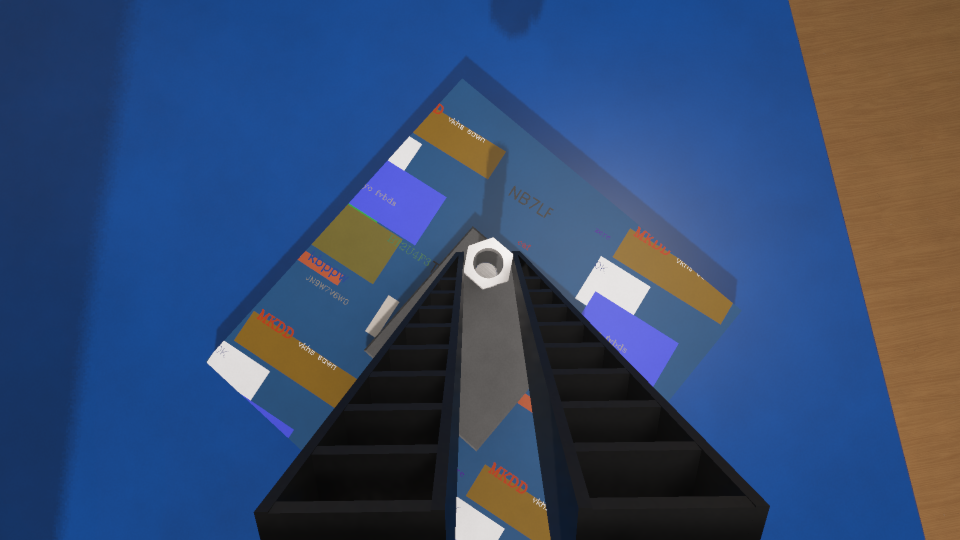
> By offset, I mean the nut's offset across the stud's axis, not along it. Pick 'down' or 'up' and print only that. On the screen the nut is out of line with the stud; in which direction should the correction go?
down
